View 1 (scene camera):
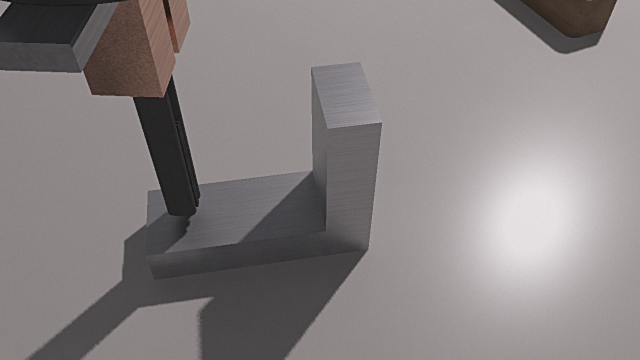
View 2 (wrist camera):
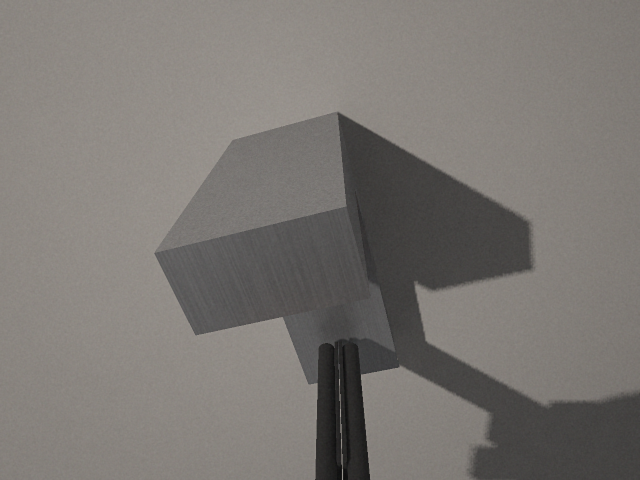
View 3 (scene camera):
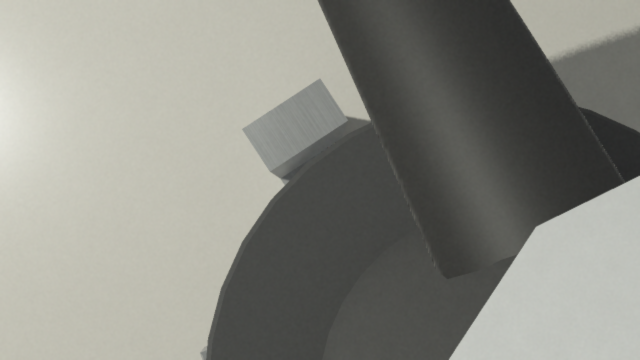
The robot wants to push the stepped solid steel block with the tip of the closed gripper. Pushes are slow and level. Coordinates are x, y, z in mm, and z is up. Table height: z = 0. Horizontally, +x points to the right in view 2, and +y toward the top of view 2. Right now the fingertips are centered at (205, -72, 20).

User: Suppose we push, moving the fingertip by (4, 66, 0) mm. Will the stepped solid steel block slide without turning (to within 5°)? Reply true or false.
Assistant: false

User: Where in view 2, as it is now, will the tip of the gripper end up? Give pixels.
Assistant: (361, 129)

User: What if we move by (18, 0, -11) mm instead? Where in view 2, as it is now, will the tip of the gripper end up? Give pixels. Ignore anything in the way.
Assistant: (396, 331)

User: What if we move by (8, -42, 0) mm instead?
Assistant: (358, 450)

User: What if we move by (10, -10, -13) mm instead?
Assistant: (367, 350)

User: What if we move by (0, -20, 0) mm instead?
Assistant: (337, 404)

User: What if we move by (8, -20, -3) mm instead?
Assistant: (362, 396)

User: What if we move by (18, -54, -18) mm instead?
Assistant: (381, 431)
